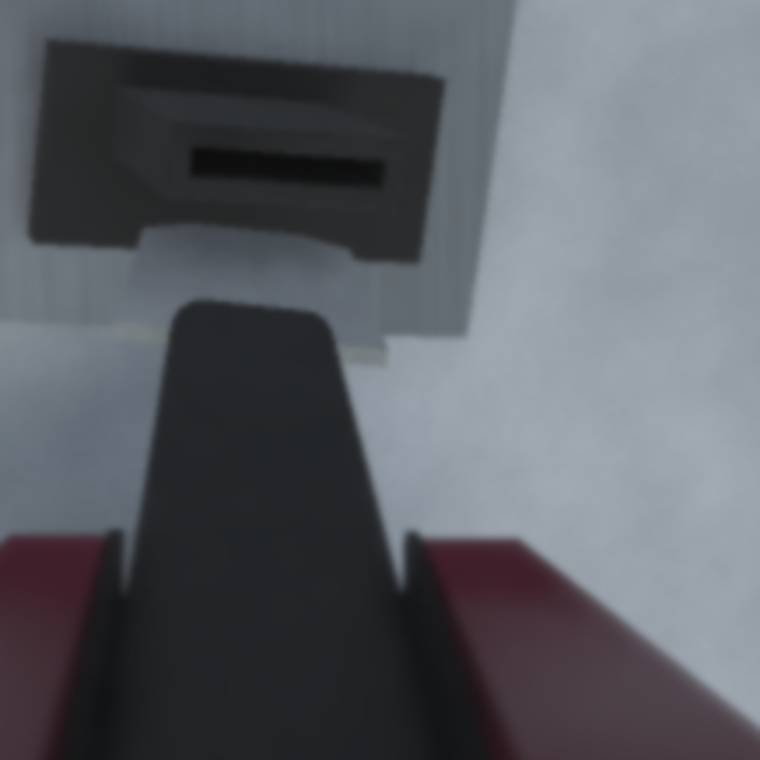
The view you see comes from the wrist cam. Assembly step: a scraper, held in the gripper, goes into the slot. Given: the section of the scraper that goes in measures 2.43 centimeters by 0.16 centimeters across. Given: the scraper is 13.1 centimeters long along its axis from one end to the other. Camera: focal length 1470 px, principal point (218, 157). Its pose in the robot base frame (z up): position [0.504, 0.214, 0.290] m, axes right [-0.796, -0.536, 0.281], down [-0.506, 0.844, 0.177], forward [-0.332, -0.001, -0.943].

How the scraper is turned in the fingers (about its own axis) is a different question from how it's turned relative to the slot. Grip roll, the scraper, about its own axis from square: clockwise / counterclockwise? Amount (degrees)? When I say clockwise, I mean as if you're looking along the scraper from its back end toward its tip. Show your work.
Across its tip, its midline runs from (191, 226) to (299, 238)
Square in the fingers, that would run from (191, 232) to (299, 233)
So it's rolled about 6° clockwise
Final answer: 6° clockwise
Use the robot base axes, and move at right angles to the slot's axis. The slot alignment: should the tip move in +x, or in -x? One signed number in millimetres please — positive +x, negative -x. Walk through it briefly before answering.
Move right ≈ 8.1 mm, along [-0.83, -0.56, 0.00]
Move down in the image ≈ -6.4 mm, along [-0.56, 0.83, 0.00]
x: 8.1 × -0.83 + -6.4 × -0.56 = -3.1 mm
Final answer: -3.1
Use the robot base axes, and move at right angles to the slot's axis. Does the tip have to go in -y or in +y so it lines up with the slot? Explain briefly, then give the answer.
Move right ≈ 8.1 mm, along [-0.83, -0.56, 0.00]
Move down in the image ≈ -6.4 mm, along [-0.56, 0.83, 0.00]
y: 8.1 × -0.56 + -6.4 × 0.83 = -9.8 mm
Final answer: -y
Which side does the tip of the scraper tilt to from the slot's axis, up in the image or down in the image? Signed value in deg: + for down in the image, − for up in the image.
3
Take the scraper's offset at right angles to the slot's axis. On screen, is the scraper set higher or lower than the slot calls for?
lower
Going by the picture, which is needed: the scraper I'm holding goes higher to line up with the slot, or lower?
higher
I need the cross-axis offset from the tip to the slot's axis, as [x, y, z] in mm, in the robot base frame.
[-3.2, -9.8, 0.0]
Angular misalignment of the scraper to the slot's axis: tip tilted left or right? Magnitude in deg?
17° right
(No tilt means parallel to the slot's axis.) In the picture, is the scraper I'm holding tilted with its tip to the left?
No
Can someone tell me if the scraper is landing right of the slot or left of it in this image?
It's landing left of it.
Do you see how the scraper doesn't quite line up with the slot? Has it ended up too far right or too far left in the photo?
It's ended up too far left.
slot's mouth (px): (290, 168)
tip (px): (245, 232)
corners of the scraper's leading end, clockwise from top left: (191, 223), (299, 235), (298, 241), (191, 230)
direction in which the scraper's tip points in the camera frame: [0.01, -0.14, 0.99]
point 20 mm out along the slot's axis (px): (347, 200)
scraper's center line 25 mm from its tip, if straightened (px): (314, 285)
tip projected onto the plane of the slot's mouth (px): (229, 220)
